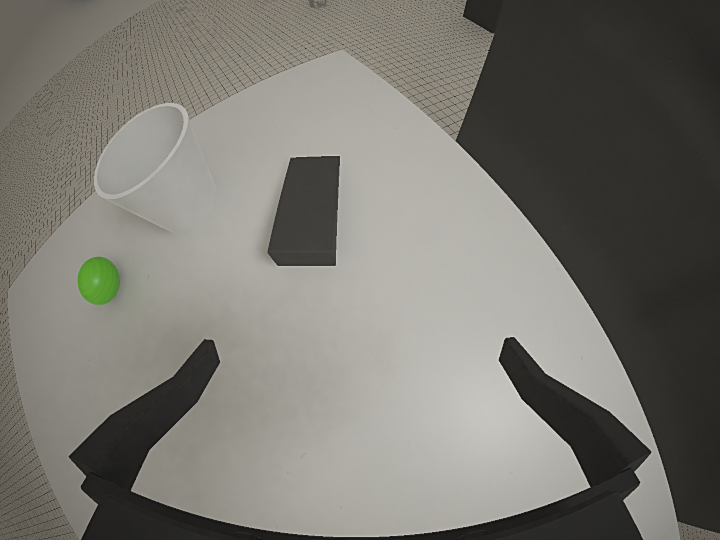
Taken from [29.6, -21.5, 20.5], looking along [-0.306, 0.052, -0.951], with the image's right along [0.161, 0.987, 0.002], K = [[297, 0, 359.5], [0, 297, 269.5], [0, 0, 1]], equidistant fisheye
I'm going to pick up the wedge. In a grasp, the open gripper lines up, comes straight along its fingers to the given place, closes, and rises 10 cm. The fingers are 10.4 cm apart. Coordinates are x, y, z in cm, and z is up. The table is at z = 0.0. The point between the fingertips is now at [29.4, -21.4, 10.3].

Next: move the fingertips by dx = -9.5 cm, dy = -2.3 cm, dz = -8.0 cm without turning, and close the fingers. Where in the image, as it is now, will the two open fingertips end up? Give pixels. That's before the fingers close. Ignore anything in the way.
[236, 227] and [380, 224]

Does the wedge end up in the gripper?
Yes

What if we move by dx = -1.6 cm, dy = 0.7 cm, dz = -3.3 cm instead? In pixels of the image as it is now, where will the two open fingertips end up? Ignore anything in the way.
[259, 321] and [477, 318]

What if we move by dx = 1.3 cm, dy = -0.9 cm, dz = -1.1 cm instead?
[212, 386] and [474, 388]

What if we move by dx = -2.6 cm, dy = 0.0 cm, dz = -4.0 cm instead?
[249, 305] and [454, 304]

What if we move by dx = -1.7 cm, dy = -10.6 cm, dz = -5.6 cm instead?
[121, 340] and [257, 355]

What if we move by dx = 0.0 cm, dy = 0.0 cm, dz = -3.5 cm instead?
[249, 355] and [469, 354]

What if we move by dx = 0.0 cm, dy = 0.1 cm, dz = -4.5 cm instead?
[259, 355] and [463, 354]

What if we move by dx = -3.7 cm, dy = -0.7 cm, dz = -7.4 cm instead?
[256, 301] and [423, 300]

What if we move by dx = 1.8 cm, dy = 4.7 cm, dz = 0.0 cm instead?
[350, 389] and [595, 362]
